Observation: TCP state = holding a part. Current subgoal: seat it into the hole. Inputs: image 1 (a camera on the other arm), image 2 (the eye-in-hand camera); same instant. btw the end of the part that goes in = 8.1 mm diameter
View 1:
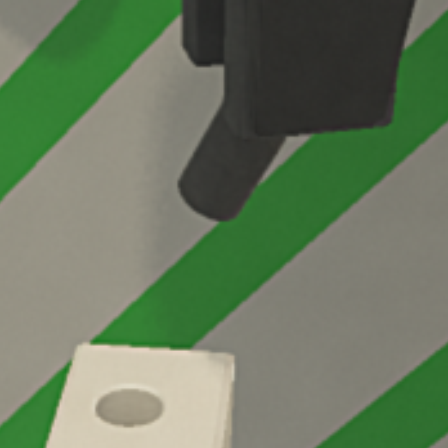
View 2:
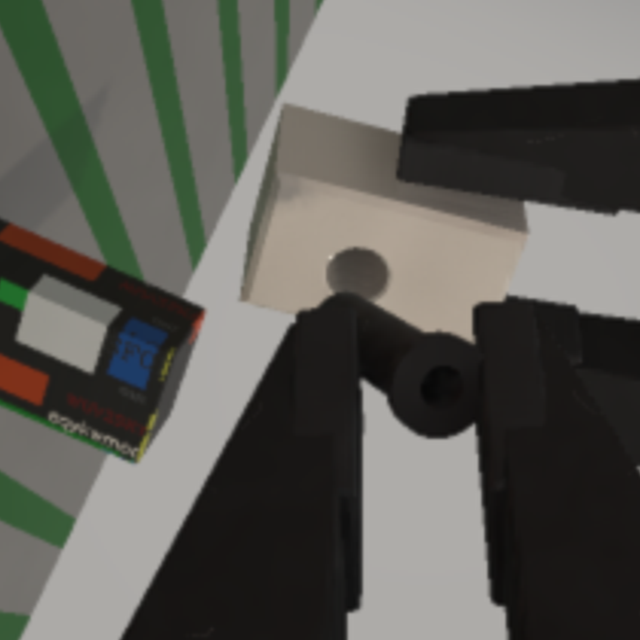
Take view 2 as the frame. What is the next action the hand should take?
Tilt the part's rear end 18° left and 22° to the far side, pivoting on its tip. Shift the part 1.6 mm right and 9.8 mm to the far side. Then slide it straight in.
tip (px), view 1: (210, 194)
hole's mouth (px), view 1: (129, 404)
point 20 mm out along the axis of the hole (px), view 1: (127, 264)
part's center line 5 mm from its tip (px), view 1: (228, 163)
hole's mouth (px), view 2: (357, 276)
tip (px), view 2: (343, 324)
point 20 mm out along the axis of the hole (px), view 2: (355, 356)
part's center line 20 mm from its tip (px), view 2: (399, 359)
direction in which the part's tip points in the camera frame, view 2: [-0.35, -0.22, 0.91]
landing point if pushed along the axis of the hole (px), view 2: (347, 214)
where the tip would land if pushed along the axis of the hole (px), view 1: (204, 392)

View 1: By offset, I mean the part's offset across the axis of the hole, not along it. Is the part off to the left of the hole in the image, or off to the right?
It's off to the right.

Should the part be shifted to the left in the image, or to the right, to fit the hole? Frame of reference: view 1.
It should be shifted to the left.
